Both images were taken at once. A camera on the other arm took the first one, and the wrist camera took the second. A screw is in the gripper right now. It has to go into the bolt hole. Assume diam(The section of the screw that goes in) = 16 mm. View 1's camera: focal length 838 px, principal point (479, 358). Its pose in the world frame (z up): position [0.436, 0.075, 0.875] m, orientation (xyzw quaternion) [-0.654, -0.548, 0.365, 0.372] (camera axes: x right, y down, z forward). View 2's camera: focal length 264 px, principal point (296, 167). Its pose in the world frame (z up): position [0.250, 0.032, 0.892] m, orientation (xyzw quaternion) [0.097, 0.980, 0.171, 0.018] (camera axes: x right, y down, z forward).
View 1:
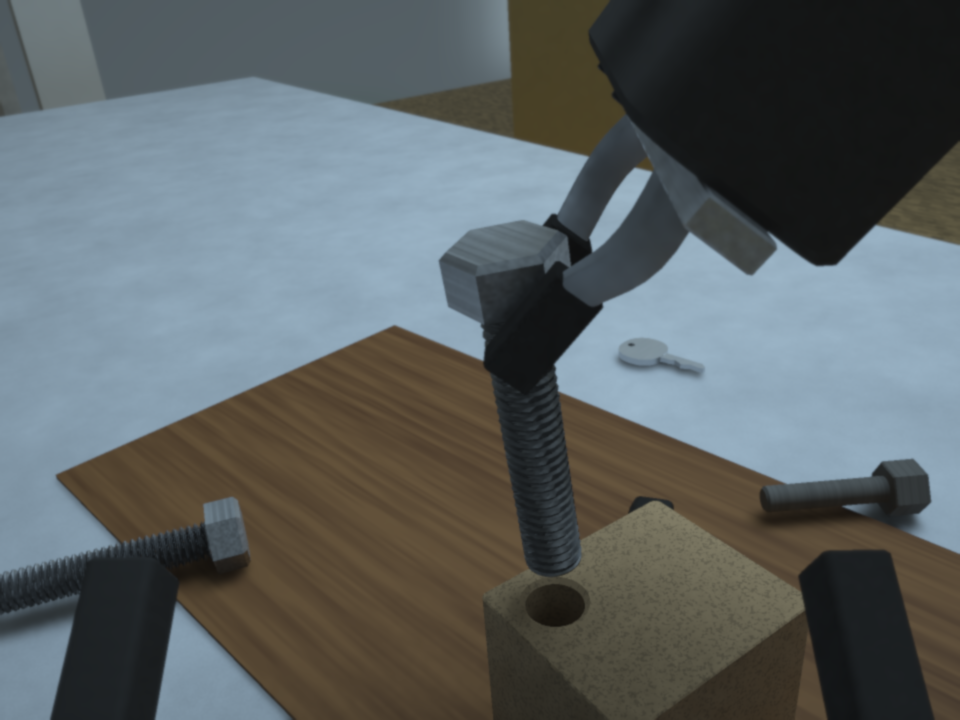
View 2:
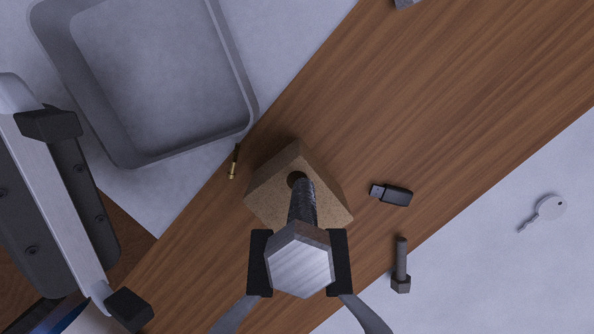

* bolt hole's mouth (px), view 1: (554, 600)
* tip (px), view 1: (553, 558)
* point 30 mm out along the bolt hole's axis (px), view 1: (551, 513)
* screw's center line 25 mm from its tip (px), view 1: (541, 485)
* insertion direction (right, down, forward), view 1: [0.07, 0.89, 0.46]
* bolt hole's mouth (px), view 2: (297, 181)
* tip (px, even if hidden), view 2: (303, 187)
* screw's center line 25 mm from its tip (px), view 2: (303, 200)
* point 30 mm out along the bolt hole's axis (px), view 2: (297, 199)
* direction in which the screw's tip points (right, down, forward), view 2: [0.05, -0.25, 0.97]
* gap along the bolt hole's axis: 11.1 mm
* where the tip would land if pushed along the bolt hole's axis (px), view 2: (303, 181)
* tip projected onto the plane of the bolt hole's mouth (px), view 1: (554, 589)
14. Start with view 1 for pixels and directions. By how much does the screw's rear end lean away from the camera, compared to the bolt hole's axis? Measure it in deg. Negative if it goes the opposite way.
-2
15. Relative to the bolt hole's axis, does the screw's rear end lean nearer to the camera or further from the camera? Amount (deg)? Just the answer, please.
2 deg nearer
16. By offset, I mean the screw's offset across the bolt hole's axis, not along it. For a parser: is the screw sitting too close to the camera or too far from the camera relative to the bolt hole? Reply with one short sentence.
It is too far from the camera.
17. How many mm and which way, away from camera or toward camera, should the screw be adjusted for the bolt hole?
4.6 mm toward the camera.
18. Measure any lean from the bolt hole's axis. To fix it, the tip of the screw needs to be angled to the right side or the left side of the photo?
It needs to be angled to the left side.
